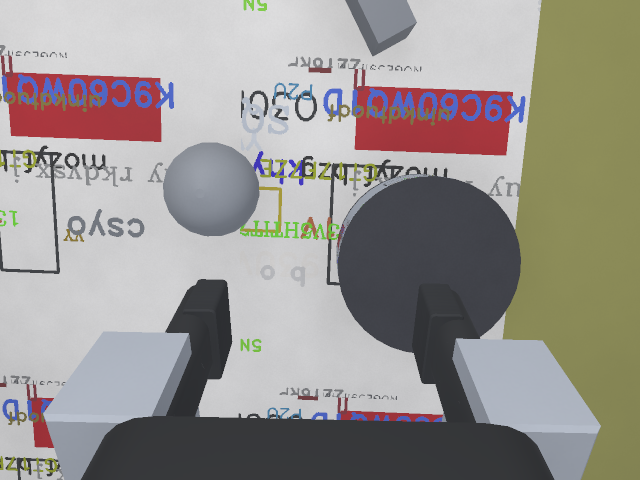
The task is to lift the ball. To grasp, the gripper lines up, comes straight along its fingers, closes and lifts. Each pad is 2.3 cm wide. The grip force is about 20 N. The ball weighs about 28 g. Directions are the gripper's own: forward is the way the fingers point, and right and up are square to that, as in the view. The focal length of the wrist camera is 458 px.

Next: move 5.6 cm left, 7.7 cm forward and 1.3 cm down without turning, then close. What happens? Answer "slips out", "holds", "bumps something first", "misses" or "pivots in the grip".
slips out

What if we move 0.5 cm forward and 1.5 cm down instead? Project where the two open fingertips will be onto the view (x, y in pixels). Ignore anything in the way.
(235, 341) and (408, 344)

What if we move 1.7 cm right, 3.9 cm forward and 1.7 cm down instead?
(291, 295) and (435, 298)

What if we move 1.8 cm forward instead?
(239, 285) and (406, 288)

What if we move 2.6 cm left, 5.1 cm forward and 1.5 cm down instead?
(196, 275) and (333, 278)
